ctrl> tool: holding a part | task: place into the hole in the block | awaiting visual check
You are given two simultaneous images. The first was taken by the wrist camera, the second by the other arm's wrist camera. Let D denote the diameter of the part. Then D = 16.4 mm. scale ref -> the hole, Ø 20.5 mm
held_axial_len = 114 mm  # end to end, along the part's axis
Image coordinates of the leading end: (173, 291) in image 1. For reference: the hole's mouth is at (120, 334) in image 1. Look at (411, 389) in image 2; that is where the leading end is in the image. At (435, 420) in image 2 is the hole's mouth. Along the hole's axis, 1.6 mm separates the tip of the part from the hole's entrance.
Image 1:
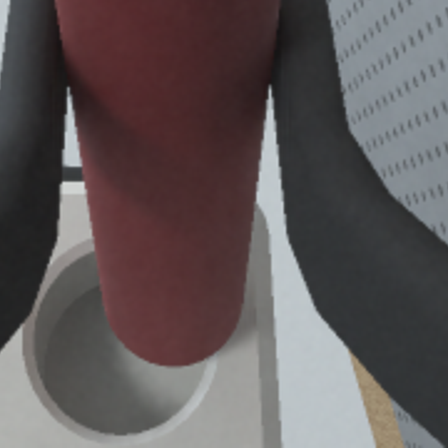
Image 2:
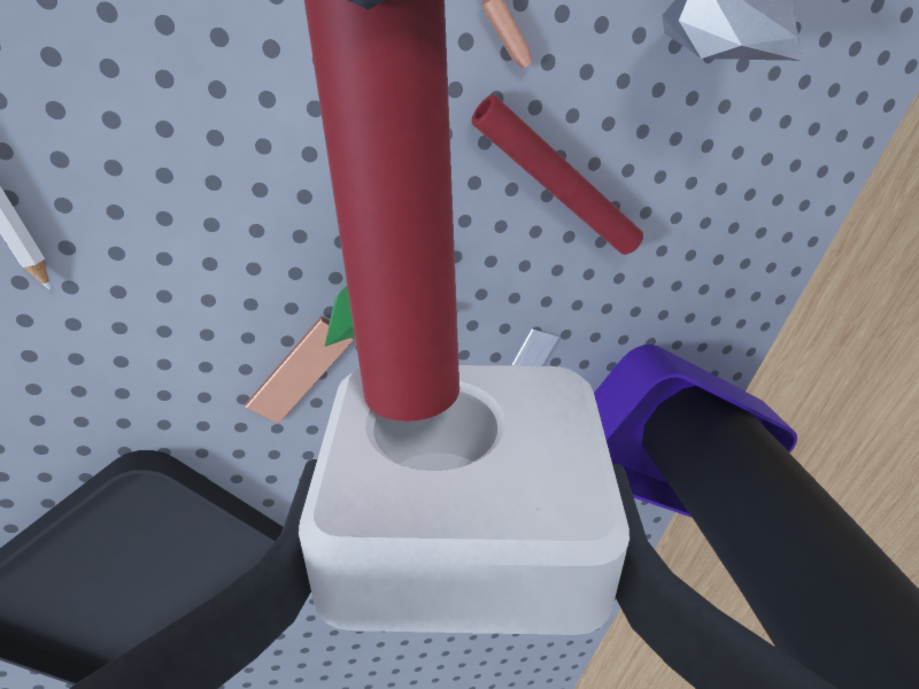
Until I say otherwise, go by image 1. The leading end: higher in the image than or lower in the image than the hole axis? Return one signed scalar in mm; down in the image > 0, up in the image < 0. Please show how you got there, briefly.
Leading end at (173, 291), hole at (120, 334)
Gap along the axis ≈ 1.6 mm
Pushed straight in, it lands at (173, 294)
Its miss has a component of 39.3 px up in the image
Scale that way ≈ 9.15 px/mm
Offset = 39.3 / 9.15 = 4.3 mm
=> -4.3
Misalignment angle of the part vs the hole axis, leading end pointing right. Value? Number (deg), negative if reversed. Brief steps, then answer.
Leading end at (173, 291)
50 mm back along its center line: (169, 122)
If it were straight, that would be at (171, 142)
The difference has a component of 0.8 px left
At about 11.53 px/mm, that's 0.8 / 11.53 = 0.1 mm
Its rear end leans asin(0.1 / 50) = 0° that way
=> 0
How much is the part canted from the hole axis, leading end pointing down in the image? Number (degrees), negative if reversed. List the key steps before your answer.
Leading end at (173, 291)
50 mm back along its center line: (169, 122)
If it were straight, that would be at (171, 142)
The difference has a component of 20.3 px up in the image
At about 11.33 px/mm, that's 20.3 / 11.33 = 1.8 mm
Its rear end leans asin(1.8 / 50) = 2° that way, so its leading end points down in the image
=> 2
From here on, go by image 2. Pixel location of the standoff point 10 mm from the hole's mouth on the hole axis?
(434, 371)
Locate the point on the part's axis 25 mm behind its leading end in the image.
(399, 256)
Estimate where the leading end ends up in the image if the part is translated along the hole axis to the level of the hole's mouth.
(412, 397)
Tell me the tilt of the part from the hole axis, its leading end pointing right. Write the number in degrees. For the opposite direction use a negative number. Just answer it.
2
